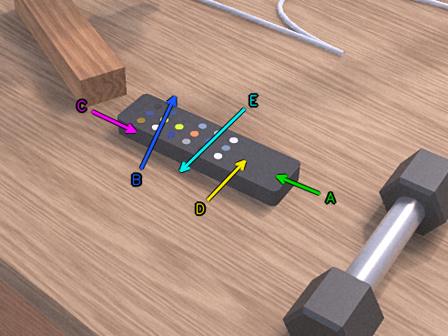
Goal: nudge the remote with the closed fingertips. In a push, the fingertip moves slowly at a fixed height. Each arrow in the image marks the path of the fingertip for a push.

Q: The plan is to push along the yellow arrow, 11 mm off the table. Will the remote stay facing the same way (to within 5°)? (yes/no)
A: no
